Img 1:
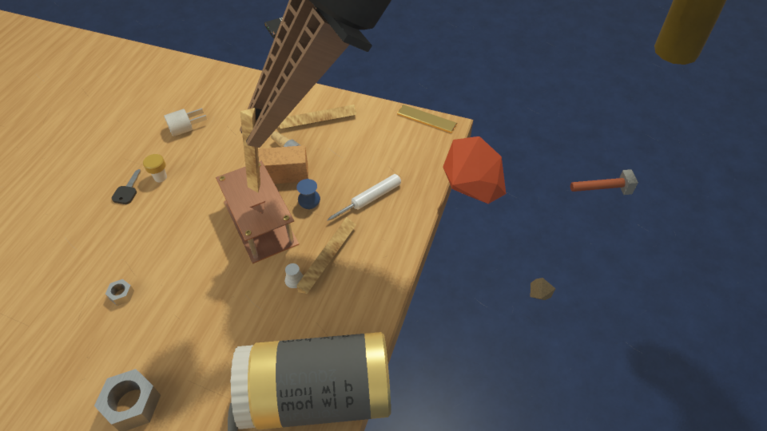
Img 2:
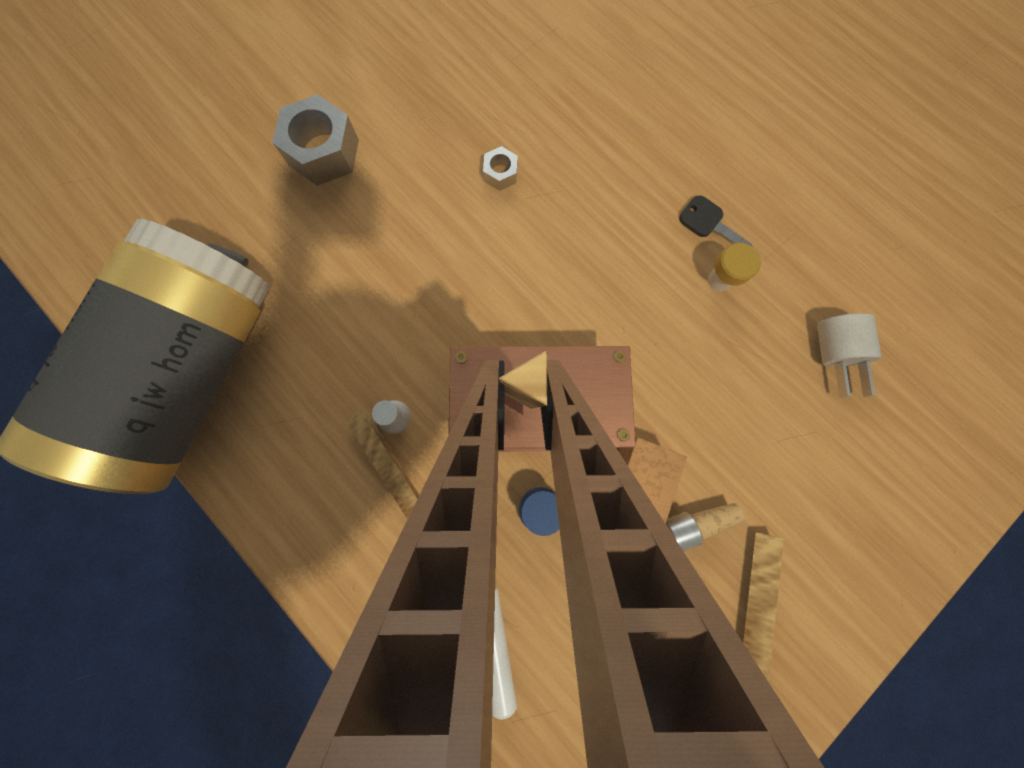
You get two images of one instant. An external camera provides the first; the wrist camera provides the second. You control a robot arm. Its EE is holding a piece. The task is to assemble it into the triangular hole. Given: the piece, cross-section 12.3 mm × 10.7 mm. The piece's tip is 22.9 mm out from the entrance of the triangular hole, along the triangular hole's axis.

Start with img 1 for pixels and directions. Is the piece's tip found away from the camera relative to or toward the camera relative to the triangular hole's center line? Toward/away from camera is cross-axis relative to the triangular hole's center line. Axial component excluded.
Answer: away
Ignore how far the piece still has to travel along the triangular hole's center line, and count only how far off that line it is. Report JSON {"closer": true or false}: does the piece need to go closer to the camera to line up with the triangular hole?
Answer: {"closer": true}
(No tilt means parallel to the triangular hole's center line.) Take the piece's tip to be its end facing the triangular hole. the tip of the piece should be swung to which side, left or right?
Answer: right
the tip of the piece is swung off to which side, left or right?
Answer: left
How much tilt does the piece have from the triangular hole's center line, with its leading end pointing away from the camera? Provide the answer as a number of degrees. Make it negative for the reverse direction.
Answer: -1
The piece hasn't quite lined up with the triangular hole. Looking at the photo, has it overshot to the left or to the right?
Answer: It has overshot to the right.
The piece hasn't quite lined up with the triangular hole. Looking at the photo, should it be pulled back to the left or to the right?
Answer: It should be pulled back to the left.
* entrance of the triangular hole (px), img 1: (259,207)
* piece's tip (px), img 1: (255,188)
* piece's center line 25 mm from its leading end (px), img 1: (253,168)
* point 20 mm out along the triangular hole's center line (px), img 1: (255,193)
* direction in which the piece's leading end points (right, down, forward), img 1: [-0.11, 0.65, 0.75]
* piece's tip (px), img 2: (522,394)
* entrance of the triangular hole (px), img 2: (513,398)
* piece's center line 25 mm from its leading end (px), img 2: (523,391)
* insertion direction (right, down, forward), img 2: [0.00, 0.18, 0.98]
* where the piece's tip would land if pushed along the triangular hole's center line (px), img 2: (520,402)
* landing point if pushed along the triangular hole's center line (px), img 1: (259,203)
